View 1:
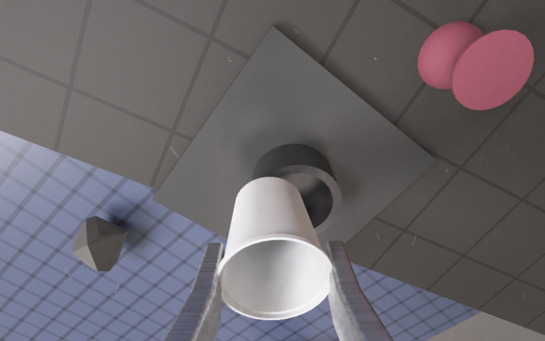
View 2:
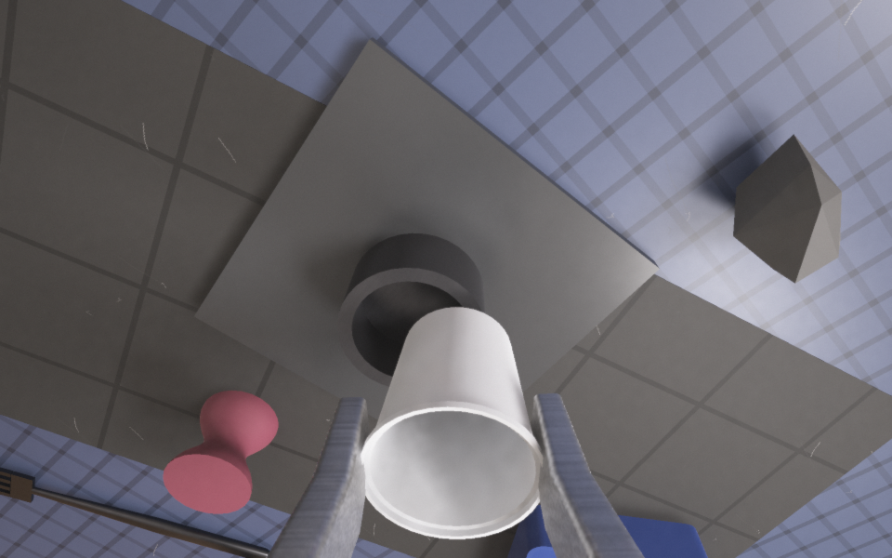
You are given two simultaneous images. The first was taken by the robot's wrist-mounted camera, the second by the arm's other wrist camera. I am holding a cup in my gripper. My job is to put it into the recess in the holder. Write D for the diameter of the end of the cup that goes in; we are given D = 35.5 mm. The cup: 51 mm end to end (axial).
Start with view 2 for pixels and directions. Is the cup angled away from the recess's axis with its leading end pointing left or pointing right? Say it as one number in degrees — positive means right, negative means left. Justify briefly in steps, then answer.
Leading end at [457, 352]
50 mm back along its center line: [452, 474]
If it were straight, that would be at [455, 475]
The difference has a component of 3.9 px left
At about 4.01 px/mm, that's 3.9 / 4.01 = 1.0 mm
Its back end leans asin(1.0 / 50) = 1° that way, so its leading end points right
Answer: 1

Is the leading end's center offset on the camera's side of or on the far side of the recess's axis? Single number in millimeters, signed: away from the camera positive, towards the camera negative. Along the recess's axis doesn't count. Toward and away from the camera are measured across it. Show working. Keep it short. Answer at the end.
View 2: leading end at [457, 352], recess at [411, 333]
View 1: leading end at [268, 205], recess at [296, 204]
Let g be the gap along the axis, d the offset away from view 2's camera, and s the offset to the right in view 2
s ≈ 15.8 mm
In view 2 it looks 4.1 mm out along the axis: 0.58 g + 0.81 d - 0.06 s = 4.1
In view 1 it looks -2.3 mm out along the axis: 0.59 g - 0.78 d - 0.2 s = -2.3
Solving: g = 5.0 mm, d = 2.7 mm
Answer: 2.7

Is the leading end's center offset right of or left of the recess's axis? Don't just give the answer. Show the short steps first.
Leading end at [457, 352], recess at [411, 333]
Gap along the axis ≈ 5.0 mm
Pushed straight in, it lands at [457, 343]
Its miss has a component of 46.7 px right
Scale that way ≈ 2.96 px/mm
Offset = 46.7 / 2.96 = 15.8 mm
Answer: right

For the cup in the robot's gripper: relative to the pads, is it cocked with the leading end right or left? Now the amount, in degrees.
3° right
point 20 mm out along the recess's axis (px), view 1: [300, 228]
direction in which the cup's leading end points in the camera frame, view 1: [-0.06, -0.50, 0.87]
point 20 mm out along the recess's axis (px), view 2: [406, 371]
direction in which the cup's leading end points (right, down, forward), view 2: [0.05, -0.48, 0.88]
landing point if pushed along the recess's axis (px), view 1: [268, 199]

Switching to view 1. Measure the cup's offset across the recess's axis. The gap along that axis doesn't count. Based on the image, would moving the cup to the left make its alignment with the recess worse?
Yes
